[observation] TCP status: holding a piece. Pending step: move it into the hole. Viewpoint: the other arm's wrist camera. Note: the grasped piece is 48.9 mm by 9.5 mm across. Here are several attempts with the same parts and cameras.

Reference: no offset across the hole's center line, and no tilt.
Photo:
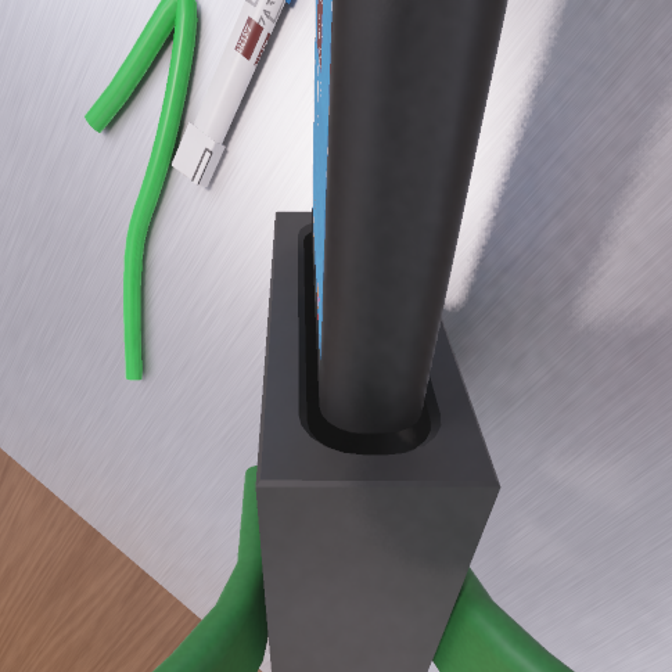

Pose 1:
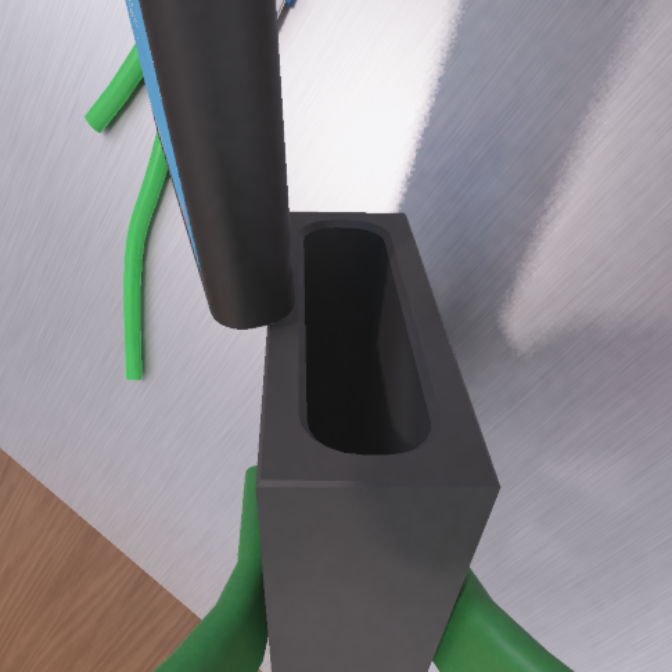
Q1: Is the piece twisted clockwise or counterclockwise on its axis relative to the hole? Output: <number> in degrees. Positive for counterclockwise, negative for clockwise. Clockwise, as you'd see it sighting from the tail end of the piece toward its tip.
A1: 15
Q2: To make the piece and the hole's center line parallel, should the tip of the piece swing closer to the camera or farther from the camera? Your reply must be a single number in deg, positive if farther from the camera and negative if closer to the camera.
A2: -11
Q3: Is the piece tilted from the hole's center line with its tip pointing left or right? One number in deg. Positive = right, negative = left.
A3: 3
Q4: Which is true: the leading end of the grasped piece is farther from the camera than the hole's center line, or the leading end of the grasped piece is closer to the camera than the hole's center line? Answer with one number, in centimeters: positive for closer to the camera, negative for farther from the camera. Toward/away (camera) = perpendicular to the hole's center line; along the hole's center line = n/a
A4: -1.6
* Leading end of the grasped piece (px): (217, 208)

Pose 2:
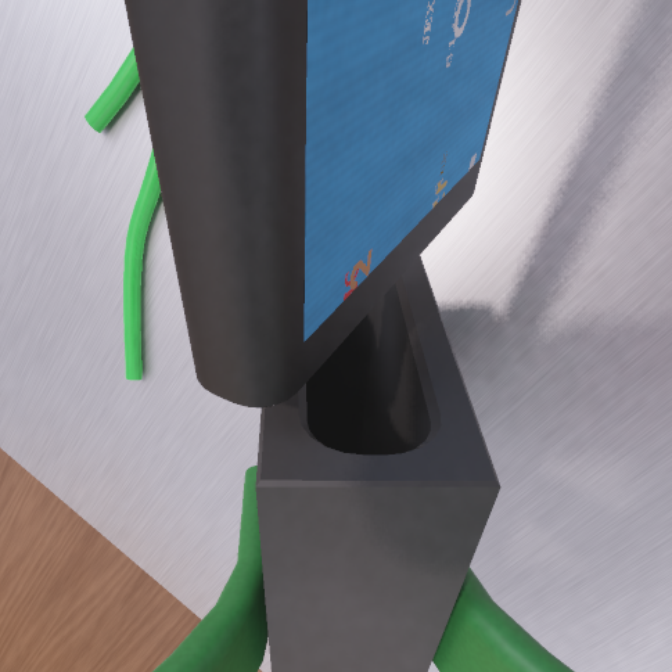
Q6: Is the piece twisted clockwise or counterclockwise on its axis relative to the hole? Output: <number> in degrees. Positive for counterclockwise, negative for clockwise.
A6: -31
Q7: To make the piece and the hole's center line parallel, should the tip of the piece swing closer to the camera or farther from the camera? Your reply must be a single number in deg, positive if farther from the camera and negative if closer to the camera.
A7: -6
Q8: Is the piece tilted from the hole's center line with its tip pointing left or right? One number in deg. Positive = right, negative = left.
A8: -1
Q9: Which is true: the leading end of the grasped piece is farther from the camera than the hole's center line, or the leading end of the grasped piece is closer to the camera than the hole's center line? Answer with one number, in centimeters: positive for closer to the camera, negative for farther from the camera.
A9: 0.4
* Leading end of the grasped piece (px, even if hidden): (359, 268)

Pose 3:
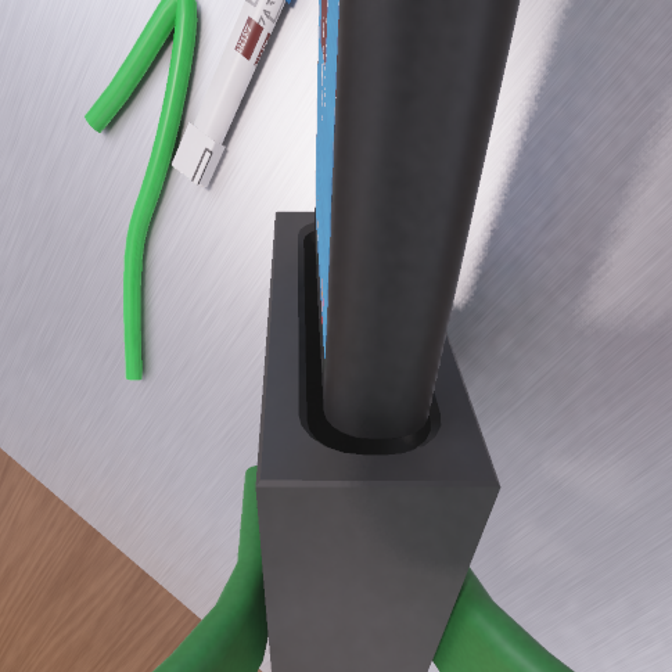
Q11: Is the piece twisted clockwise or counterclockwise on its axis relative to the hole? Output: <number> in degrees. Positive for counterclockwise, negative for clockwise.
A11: 0
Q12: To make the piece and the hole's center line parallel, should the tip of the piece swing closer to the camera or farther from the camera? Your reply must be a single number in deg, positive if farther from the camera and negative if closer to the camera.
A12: 0
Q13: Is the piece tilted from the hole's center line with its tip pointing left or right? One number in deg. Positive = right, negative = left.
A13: 0
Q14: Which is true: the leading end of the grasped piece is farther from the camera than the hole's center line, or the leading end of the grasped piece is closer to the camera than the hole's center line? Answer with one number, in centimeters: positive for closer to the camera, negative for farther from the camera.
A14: 0.1
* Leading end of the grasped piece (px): (358, 306)

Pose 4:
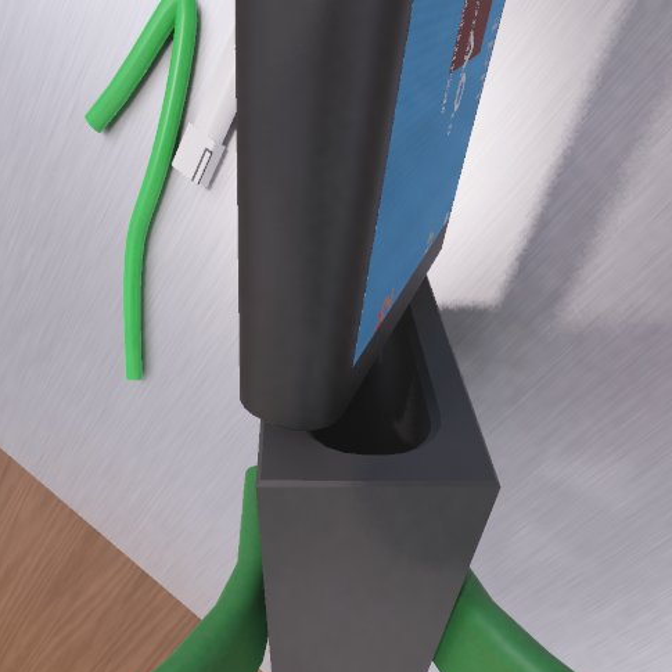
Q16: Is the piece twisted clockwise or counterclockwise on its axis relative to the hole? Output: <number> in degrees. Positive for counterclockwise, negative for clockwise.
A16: -23
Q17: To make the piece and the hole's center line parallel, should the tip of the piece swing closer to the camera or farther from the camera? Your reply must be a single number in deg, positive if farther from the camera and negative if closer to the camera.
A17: 1
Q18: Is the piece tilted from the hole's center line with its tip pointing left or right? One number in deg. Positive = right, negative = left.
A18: -4
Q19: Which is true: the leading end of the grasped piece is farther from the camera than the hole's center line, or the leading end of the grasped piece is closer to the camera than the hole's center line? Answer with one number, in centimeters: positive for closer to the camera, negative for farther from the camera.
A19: 0.3
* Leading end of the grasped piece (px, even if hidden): (361, 308)

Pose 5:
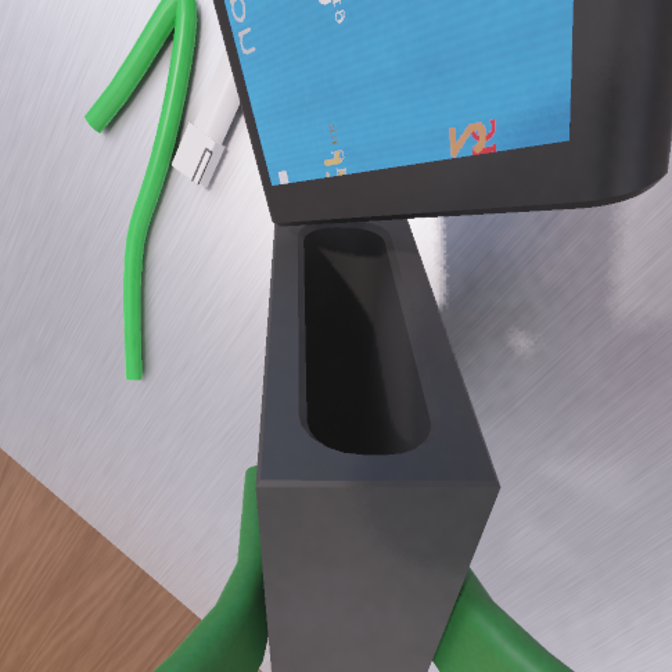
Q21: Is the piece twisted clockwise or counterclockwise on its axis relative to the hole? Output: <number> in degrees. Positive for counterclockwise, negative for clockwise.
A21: 41
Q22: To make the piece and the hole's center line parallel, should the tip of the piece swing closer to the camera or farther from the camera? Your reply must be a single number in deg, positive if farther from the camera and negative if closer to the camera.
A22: 9
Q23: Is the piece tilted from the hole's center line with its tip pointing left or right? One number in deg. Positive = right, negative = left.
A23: 17
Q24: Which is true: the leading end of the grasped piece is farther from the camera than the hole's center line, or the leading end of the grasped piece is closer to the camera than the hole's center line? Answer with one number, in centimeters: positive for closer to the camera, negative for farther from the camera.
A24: -0.5
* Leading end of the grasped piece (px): (420, 207)

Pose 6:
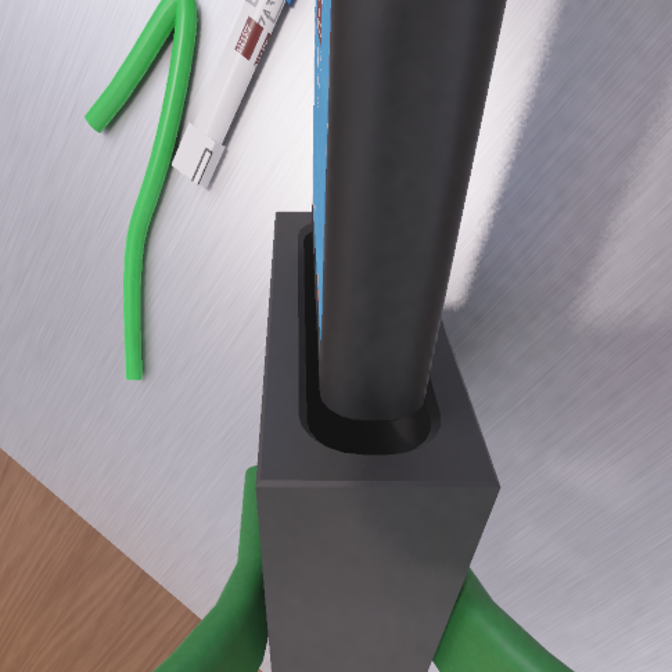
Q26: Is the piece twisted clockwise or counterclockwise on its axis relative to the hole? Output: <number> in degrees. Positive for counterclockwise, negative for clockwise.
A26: 0
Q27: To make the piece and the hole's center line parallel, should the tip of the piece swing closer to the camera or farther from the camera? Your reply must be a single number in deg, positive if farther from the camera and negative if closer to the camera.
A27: 0
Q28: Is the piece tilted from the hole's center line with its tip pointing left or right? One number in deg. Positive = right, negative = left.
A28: 0
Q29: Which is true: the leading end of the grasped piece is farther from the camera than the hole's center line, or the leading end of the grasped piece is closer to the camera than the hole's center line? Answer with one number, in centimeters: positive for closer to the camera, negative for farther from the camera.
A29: 0.0
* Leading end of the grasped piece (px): (355, 292)

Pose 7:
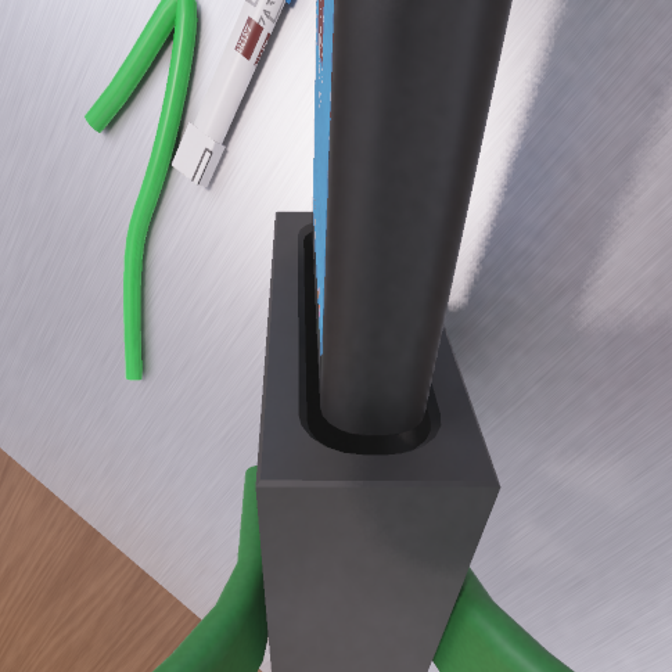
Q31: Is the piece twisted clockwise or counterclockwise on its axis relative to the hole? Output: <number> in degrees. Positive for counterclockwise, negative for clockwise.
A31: 0
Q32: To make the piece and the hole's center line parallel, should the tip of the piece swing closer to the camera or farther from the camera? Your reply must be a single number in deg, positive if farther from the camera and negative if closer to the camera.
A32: 1
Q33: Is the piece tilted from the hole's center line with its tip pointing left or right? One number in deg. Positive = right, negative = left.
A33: 0
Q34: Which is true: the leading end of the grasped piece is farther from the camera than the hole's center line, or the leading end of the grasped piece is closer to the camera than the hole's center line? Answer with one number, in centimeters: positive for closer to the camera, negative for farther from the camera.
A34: 0.1
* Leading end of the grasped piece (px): (355, 305)
